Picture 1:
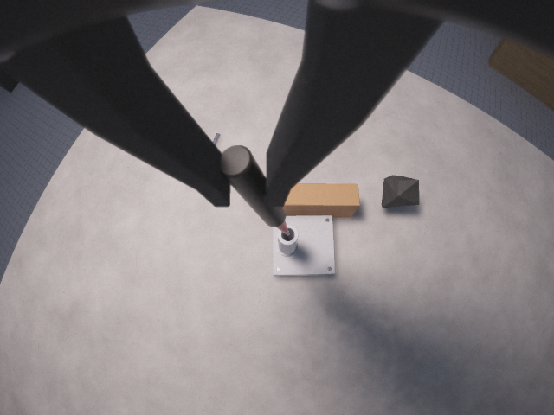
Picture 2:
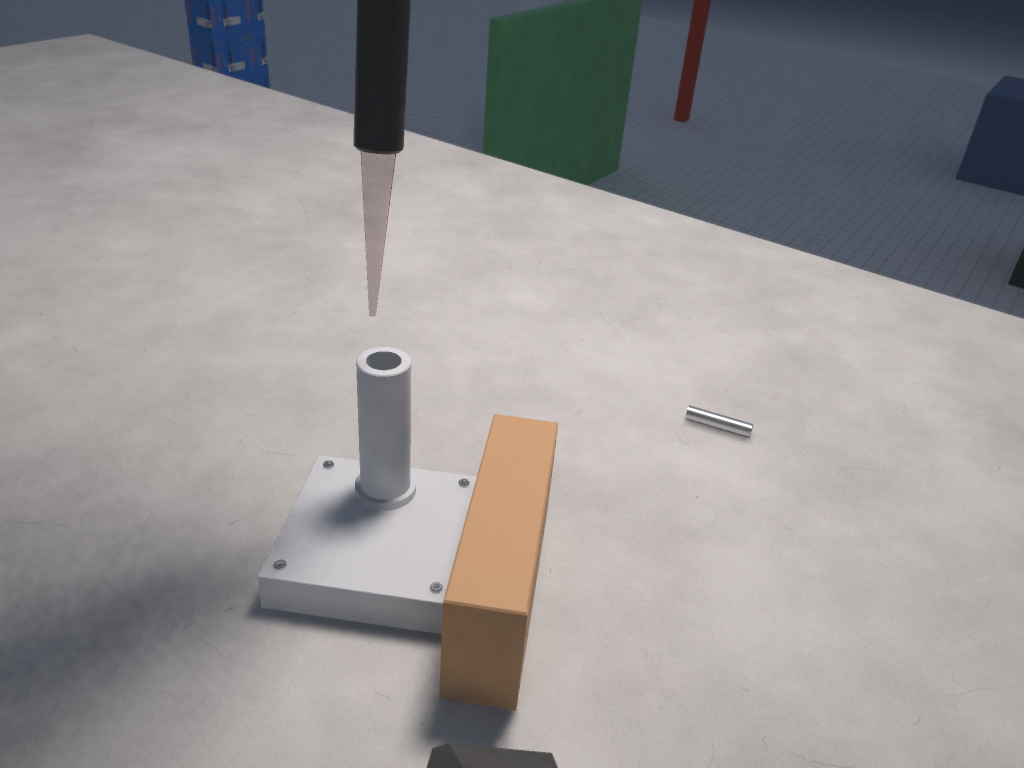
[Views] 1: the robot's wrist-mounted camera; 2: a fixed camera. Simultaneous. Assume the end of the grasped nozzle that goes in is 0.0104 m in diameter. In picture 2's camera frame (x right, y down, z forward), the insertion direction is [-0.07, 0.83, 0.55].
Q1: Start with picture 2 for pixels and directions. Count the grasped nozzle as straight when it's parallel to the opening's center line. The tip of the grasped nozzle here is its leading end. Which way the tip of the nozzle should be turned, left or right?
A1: It should be turned to the right.

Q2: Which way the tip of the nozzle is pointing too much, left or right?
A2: It points too much to the left.

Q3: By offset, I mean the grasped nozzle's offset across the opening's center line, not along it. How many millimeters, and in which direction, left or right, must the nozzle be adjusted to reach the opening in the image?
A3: 3 mm, right

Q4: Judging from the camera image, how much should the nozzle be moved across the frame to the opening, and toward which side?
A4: 3 mm toward the right

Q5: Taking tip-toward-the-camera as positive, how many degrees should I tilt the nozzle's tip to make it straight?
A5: -10 degrees

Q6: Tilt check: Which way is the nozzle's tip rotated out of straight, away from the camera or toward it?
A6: The tip is rotated 10° toward the camera.

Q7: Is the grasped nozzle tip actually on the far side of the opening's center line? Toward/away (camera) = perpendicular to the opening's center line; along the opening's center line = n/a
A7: yes
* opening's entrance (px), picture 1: (288, 234)
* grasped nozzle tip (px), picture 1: (288, 234)
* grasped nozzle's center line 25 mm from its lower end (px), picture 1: (282, 226)
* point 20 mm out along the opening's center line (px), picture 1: (288, 228)
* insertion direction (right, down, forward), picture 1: [0.02, 0.31, 0.95]
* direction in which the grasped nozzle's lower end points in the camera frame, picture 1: [0.20, 0.31, 0.93]
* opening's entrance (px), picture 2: (383, 360)
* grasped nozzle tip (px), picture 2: (372, 315)
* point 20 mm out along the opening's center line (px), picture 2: (383, 306)
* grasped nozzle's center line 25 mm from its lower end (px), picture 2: (375, 237)
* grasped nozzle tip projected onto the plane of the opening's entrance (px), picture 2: (373, 359)
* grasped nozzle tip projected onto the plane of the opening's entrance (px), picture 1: (287, 238)
